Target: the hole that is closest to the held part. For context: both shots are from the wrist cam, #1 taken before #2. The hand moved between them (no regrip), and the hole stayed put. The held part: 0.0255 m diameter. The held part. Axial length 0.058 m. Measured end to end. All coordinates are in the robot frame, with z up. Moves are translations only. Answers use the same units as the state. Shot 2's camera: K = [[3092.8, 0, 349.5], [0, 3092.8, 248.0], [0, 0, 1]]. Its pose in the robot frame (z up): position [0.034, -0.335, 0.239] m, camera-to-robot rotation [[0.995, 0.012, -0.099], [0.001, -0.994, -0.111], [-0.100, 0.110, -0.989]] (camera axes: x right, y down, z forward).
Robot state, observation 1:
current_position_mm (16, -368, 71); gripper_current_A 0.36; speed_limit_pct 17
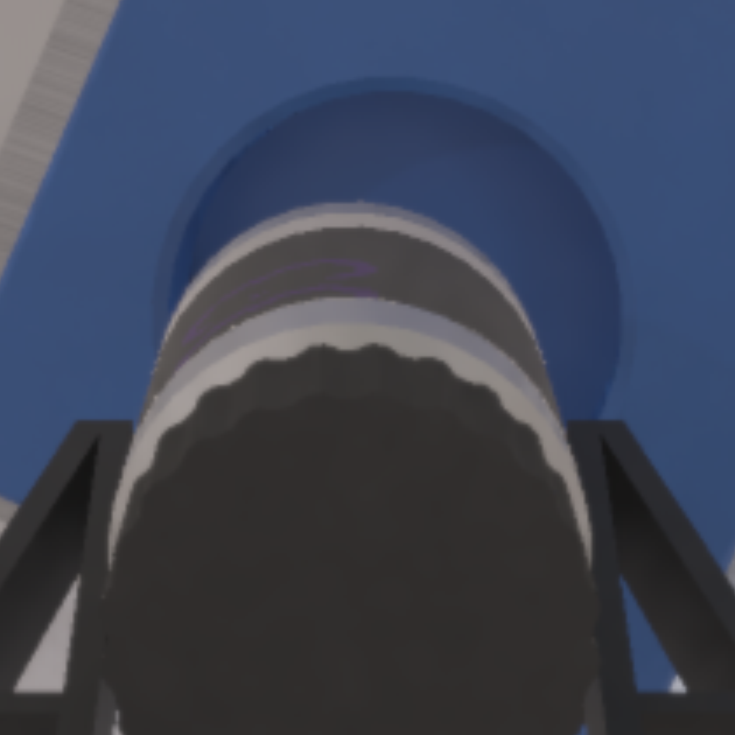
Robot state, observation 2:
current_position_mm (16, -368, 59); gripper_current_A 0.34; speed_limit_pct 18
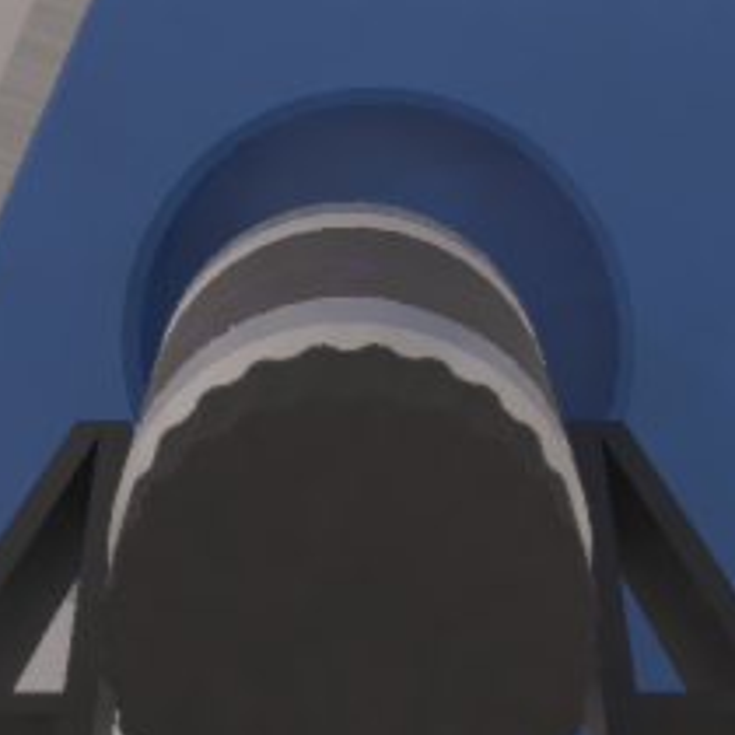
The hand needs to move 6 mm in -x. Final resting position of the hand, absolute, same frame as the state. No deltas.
(10, -368, 59)
